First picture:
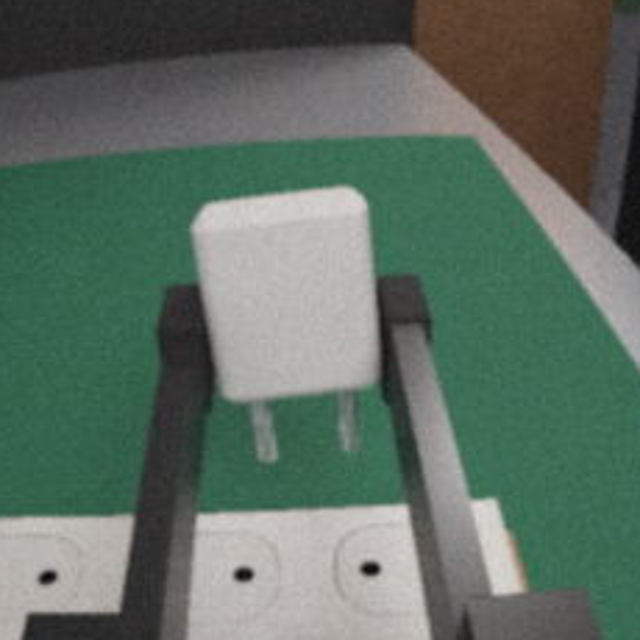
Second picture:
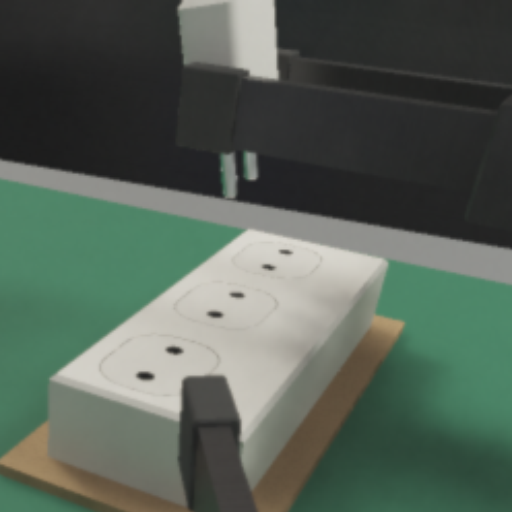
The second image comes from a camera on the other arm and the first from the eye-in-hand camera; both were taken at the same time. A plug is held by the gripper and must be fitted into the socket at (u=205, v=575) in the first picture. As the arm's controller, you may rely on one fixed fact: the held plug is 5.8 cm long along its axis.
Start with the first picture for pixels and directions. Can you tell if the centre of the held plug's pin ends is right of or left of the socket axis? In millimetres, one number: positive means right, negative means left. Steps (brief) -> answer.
Bottom at (310, 453), socket at (205, 575)
Gap along the axis ≈ 29.6 mm
Pushed straight in, it lands at (313, 540)
Its miss has a component of 111.3 px right
Scale that way ≈ 4.04 px/mm
Offset = 111.3 / 4.04 = 27.5 mm
Answer: 27.5

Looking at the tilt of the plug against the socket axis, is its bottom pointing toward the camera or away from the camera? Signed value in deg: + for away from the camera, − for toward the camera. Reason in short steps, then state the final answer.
Bottom at (310, 453)
50 mm back along its center line: (282, 238)
If it were straight, that would be at (303, 256)
The difference has a component of 25.8 px away from the camera
At about 2.35 px/mm, that's 25.8 / 2.35 = 11.0 mm
Its top leans asin(11.0 / 50) = 13° that way, so its bottom points toward the camera
Answer: -13

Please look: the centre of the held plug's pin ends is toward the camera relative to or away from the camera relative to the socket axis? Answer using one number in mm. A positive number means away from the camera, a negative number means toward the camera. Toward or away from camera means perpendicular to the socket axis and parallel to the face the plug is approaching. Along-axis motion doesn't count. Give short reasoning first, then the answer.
The first picture: bottom at (310, 453), socket at (205, 575)
The second picture: bottom at (241, 186), socket at (226, 304)
Let g be the gap along the axis, d the offset away from the first picture's camera, and s the offset to the right in the first picture
s ≈ 27.5 mm
In the first picture it looks 22.7 mm out along the axis: 0.64 g + 0.76 d - 0.08 s = 22.7
In the second picture it looks 38.3 mm out along the axis: 0.92 g + 0.09 d + 0.37 s = 38.3
Solving: g = 29.8 mm, d = 7.6 mm
Answer: 7.6

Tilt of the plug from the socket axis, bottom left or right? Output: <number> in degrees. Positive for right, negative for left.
4
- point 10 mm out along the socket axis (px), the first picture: (200, 548)
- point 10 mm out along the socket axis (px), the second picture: (231, 275)
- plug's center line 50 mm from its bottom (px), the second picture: (228, 16)
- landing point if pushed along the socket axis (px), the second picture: (228, 272)
